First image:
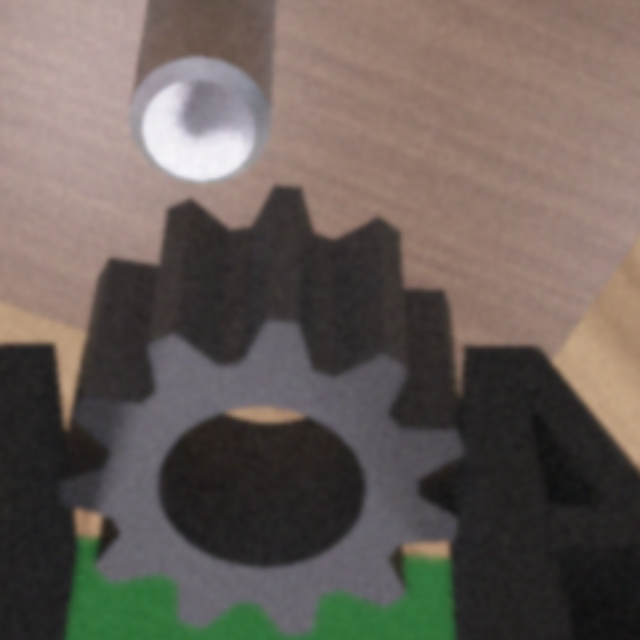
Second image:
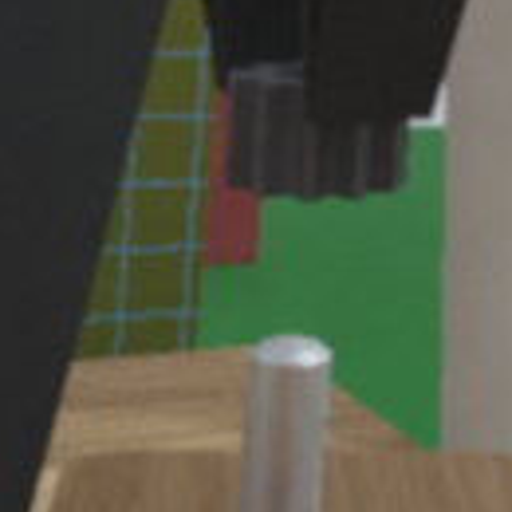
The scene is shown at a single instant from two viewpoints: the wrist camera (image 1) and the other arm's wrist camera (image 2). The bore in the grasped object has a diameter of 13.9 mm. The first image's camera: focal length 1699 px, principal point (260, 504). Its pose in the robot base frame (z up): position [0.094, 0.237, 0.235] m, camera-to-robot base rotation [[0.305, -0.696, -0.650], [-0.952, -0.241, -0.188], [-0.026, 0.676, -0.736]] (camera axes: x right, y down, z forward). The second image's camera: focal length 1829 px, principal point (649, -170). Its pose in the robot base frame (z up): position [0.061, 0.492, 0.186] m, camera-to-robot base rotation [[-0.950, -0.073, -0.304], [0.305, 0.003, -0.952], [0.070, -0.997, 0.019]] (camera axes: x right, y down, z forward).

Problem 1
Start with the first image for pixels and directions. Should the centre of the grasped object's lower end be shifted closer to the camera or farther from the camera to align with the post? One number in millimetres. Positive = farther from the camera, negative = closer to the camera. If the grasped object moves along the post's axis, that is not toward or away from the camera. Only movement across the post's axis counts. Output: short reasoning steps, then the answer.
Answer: The first image: leading end at (268, 347), post at (199, 130)
The second image: leading end at (315, 182), post at (290, 345)
Let g be the gap along the axis, d the offset away from the first image's camera, and s the offset to the right in the first image
s ≈ 6.5 mm
In the first image it looks 15.0 mm out along the axis: 0.51 g + 0.86 d - 0.04 s = 15.0
In the second image it looks 23.5 mm out along the axis: 0.97 g + 0.1 d + 0.24 s = 23.5
Solving: g = 22.1 mm, d = 4.6 mm
Final answer: -4.6

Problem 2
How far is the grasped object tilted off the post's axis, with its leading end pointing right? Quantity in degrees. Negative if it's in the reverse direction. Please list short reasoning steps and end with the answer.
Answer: Leading end at (268, 347)
10 mm back along its center line: (264, 431)
If it were straight, that would be at (265, 435)
The difference has a component of 1.2 px left
At about 14.45 px/mm, that's 1.2 / 14.45 = 0.1 mm
Its back end leans asin(0.1 / 10) = 1° that way, so its leading end points right
Final answer: 1

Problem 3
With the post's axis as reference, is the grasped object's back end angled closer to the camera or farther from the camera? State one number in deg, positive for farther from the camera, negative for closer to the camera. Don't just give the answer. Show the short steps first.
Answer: Leading end at (268, 347)
10 mm back along its center line: (264, 431)
If it were straight, that would be at (265, 435)
The difference has a component of 3.9 px closer to the camera
At about 11.06 px/mm, that's 3.9 / 11.06 = 0.4 mm
Its back end leans asin(0.4 / 10) = 2° that way, so its leading end points farther from the camera
Final answer: -2
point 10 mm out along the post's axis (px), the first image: (192, 197)
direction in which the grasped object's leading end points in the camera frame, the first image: [0.03, -0.65, 0.76]
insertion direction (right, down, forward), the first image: [0.03, -0.68, 0.74]
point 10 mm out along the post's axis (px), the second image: (295, 276)
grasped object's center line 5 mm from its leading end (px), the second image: (317, 149)
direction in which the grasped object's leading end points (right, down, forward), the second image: [-0.04, 1.00, 0.01]
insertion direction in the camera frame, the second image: [-0.07, 1.00, -0.02]
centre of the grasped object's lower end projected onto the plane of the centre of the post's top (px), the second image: (304, 331)
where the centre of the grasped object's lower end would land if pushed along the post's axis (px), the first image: (274, 185)
